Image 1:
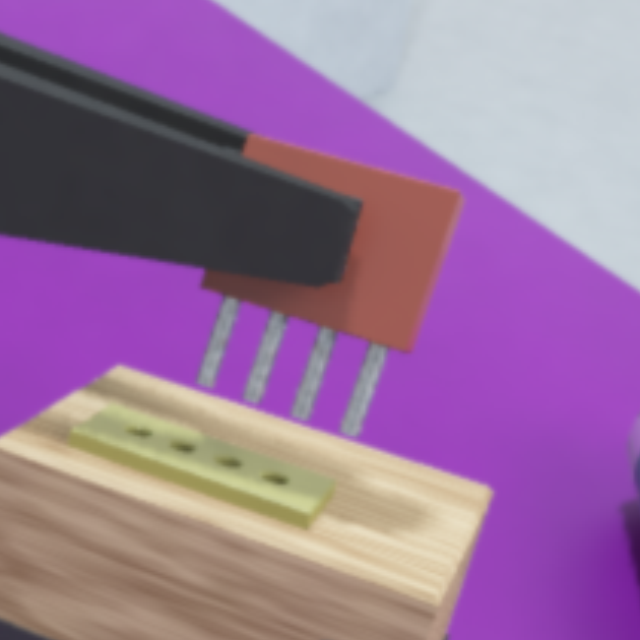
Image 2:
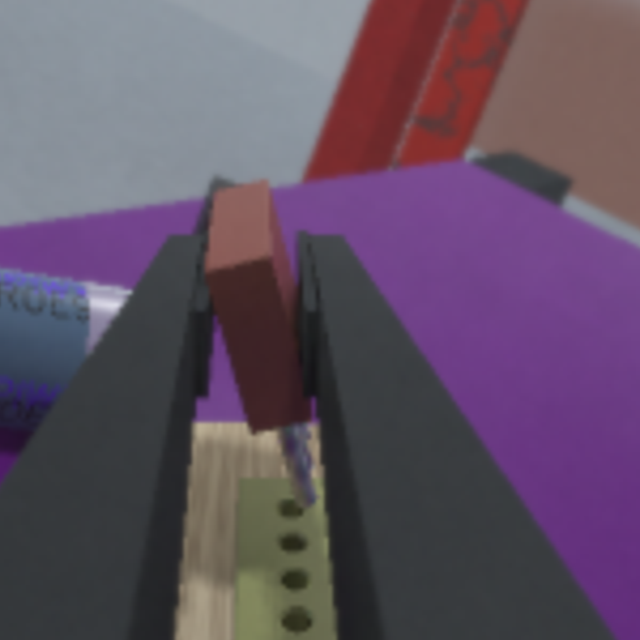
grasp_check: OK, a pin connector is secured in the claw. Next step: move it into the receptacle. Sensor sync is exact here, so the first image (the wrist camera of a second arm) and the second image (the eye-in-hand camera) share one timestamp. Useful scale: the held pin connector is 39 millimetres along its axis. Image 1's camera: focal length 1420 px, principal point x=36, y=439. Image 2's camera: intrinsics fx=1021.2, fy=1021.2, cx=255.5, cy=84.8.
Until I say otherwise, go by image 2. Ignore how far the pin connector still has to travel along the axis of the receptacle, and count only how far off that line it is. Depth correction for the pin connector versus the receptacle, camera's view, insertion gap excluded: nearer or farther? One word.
nearer
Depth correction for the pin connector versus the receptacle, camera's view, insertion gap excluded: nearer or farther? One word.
nearer
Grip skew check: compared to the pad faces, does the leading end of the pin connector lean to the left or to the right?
Right
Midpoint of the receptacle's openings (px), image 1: x=204, y=453
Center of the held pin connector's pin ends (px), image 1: x=274, y=409
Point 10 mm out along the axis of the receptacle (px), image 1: x=218, y=397
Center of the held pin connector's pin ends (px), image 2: x=302, y=453
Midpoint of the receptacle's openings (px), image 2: x=293, y=559
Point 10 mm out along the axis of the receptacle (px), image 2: x=295, y=499
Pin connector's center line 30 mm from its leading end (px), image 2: x=254, y=276
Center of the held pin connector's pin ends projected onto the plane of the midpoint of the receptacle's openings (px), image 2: x=301, y=518
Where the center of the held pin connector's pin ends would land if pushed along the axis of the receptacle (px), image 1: x=257, y=475
